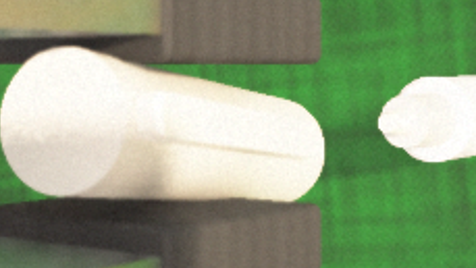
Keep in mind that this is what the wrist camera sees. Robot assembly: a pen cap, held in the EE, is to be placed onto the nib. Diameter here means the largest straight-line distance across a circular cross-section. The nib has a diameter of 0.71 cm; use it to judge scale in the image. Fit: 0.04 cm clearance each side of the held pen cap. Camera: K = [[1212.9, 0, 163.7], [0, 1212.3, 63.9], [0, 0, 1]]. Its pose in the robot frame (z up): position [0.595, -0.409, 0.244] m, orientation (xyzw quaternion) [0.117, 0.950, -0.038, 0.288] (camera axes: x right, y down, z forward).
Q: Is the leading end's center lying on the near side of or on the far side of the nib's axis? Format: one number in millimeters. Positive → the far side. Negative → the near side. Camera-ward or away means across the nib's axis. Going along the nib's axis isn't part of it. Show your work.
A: Leading end at [275, 151], nib at [386, 123]
Gap along the axis ≈ 20.3 mm
Pushed straight on, it lands at [356, 142]
Its miss has a component of 31.9 px to the far side
Scale that way ≈ 7.68 px/mm
Offset = 31.9 / 7.68 = 4.2 mm
Answer: +4.2
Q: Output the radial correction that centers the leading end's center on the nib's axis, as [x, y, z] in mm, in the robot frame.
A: [-4.3, -1.3, 0.0]
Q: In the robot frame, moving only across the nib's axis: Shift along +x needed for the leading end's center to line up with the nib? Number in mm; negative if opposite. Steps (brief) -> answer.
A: Move toward the bottom of the picture ≈ -1.8 mm, along [0.12, 0.99, 0.00]
Move to the far side ≈ -4.2 mm, along [0.99, -0.12, 0.00]
x: -1.8 × 0.12 + -4.2 × 0.99 = -4.4 mm
Answer: -4.4
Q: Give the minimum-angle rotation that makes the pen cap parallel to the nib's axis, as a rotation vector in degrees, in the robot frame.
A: [-5, 8, 0]
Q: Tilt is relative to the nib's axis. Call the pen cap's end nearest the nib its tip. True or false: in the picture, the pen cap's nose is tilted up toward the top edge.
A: False
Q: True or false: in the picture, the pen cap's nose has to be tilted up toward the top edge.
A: True
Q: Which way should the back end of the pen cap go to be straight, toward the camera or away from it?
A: Away from the camera, by 7°.
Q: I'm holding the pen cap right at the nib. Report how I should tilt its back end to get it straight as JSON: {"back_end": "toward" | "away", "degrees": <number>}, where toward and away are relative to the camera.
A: {"back_end": "away", "degrees": 7}
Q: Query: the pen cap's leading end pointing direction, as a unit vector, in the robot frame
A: [0.14, 0.08, -0.99]
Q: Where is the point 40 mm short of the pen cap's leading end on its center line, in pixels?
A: [83, 124]
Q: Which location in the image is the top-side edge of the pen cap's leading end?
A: [271, 99]
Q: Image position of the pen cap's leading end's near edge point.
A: [325, 147]
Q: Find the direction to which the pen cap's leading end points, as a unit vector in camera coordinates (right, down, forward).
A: [0.46, 0.12, 0.88]
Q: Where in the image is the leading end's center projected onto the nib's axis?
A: [308, 130]
